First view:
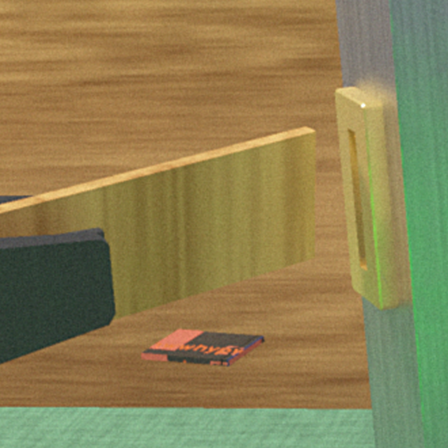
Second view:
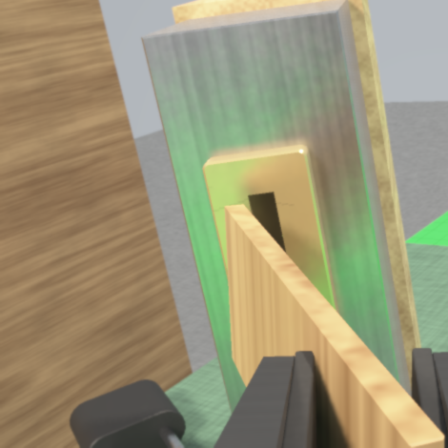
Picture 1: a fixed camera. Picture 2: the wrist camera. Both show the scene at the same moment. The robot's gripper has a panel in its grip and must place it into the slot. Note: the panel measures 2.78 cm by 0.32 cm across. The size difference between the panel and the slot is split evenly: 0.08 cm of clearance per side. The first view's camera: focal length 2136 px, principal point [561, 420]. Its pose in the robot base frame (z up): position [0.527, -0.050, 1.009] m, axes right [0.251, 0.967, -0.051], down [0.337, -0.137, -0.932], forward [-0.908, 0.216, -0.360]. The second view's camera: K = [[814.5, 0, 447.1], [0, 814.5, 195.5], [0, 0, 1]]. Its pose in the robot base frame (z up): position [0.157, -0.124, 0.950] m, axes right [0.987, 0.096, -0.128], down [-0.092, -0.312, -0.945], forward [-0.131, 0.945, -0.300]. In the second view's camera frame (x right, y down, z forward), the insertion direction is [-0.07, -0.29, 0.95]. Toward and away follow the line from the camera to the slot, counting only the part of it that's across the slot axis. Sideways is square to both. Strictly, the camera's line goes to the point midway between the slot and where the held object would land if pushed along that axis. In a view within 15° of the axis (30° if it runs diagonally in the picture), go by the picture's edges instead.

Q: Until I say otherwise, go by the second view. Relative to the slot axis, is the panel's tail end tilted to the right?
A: yes

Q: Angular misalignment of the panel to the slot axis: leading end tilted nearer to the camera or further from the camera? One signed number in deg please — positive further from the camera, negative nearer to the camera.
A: 11

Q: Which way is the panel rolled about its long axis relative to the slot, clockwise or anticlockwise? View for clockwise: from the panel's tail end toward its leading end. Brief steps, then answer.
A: Across its leading end, its midline runs from [228, 283] to [246, 281]
Matched to the slot, that would run from [228, 284] to [246, 279]
So it's rolled about 9° clockwise
Answer: clockwise

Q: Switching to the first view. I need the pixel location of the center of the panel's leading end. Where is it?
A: [310, 193]

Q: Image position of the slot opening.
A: [357, 200]

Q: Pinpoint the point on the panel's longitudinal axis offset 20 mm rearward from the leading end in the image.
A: [232, 215]

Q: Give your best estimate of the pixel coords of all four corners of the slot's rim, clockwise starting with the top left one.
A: [347, 127], [355, 132], [367, 271], [359, 266]

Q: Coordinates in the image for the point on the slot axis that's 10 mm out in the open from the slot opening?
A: [310, 207]

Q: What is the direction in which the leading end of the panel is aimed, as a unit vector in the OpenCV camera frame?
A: [0.70, -0.29, 0.65]

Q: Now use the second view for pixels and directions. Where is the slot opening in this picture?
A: [276, 268]

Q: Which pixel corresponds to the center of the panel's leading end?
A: [237, 282]

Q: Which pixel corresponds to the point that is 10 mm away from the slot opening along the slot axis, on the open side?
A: [268, 290]

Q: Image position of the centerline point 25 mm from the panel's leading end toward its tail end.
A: [270, 335]

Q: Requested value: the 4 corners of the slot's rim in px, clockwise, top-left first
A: [247, 195], [273, 191], [303, 337], [278, 341]

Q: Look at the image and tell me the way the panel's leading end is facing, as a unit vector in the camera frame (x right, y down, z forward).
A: [-0.42, -0.22, 0.88]

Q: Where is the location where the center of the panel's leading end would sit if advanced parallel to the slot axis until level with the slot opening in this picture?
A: [245, 264]

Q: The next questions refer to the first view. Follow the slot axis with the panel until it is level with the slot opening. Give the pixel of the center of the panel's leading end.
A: [348, 187]

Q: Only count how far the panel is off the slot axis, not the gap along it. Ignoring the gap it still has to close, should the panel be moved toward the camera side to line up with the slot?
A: Yes
